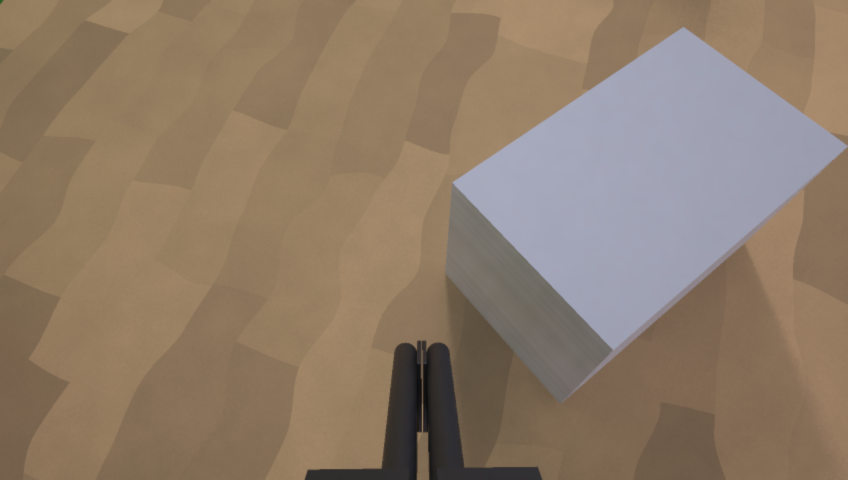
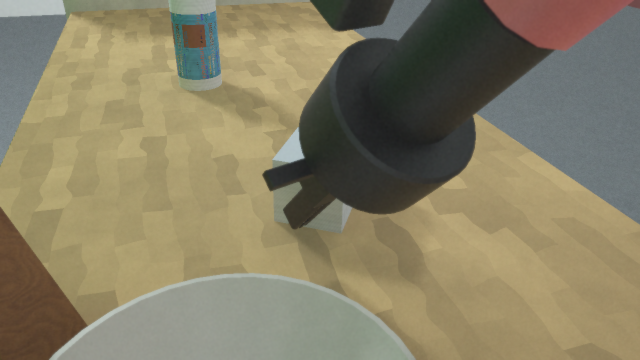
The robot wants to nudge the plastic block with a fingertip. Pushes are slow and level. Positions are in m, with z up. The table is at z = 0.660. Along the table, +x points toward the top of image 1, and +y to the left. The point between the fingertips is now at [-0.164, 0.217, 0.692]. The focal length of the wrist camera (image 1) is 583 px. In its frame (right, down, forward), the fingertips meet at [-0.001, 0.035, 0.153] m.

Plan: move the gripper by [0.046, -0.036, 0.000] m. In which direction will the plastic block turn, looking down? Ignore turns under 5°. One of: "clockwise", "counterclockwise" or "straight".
clockwise

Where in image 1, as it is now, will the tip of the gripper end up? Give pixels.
[543, 219]

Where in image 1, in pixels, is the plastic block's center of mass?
[621, 217]

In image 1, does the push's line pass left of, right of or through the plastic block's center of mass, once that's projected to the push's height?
Left of it
